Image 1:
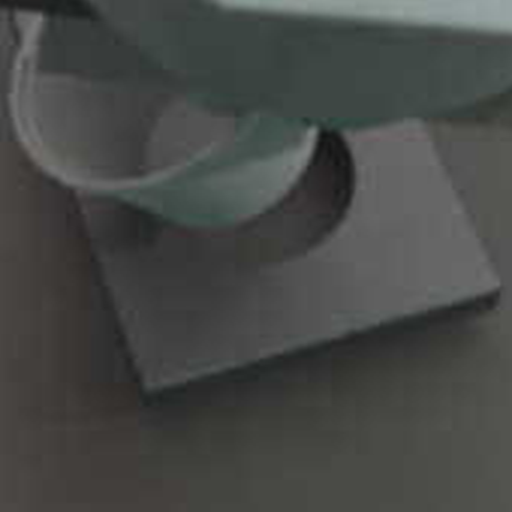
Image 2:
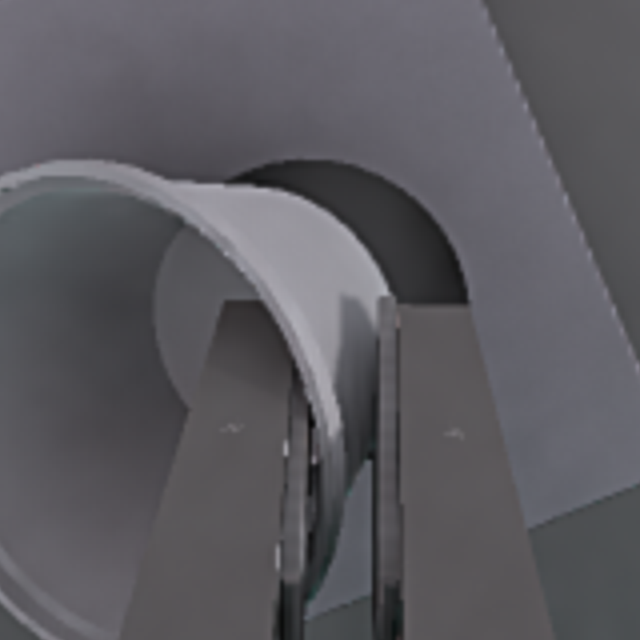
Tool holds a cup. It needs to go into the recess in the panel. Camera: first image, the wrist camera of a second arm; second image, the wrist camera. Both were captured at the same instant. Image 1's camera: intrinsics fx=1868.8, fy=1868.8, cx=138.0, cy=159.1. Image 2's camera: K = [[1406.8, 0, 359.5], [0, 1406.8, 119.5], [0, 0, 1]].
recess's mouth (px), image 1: (248, 171)
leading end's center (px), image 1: (228, 142)
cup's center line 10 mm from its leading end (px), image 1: (200, 110)
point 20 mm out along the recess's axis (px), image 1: (255, 100)
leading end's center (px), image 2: (270, 331)
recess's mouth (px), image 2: (309, 317)
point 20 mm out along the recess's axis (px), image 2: (298, 375)
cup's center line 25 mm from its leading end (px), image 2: (118, 417)
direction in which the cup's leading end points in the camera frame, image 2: [0.48, -0.17, 0.86]
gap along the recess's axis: 7.1 mm
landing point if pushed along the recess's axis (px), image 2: (276, 312)
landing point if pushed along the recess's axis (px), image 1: (226, 166)

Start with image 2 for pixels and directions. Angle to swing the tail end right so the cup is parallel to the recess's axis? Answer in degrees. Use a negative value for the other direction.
+25.9

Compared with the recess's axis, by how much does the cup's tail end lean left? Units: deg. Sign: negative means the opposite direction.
+25.9

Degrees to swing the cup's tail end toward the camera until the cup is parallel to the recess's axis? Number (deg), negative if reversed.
+10.0

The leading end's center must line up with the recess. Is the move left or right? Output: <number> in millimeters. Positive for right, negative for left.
+3.6

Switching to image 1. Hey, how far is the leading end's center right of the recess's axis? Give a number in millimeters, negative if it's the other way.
-3.6

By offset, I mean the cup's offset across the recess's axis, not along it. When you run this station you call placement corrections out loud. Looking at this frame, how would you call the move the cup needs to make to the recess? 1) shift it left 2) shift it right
2
